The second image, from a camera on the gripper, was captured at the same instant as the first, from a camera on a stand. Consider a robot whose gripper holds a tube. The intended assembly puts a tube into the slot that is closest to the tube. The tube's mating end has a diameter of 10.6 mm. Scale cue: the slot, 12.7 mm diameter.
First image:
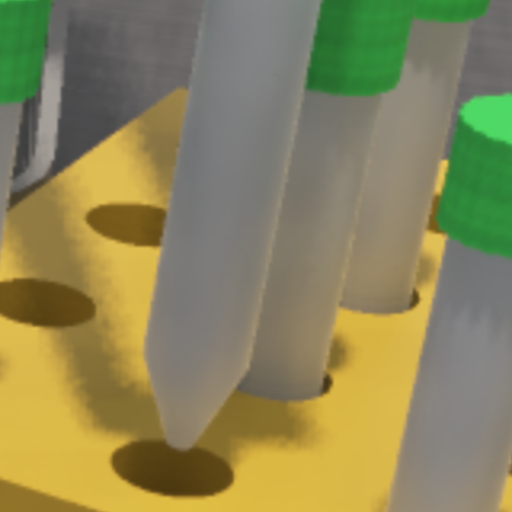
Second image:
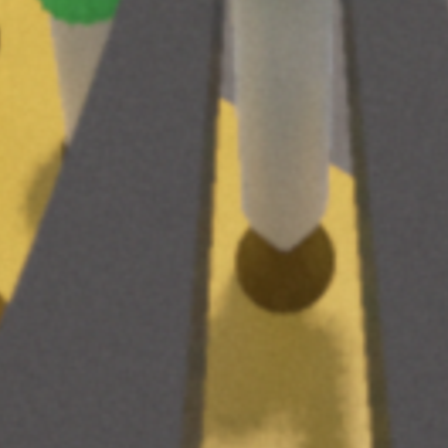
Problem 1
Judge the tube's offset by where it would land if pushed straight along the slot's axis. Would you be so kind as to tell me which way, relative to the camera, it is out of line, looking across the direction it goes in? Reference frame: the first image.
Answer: Toward the camera

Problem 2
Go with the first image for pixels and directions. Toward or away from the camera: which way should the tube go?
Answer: Away from the camera

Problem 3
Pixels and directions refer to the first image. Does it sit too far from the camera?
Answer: No.
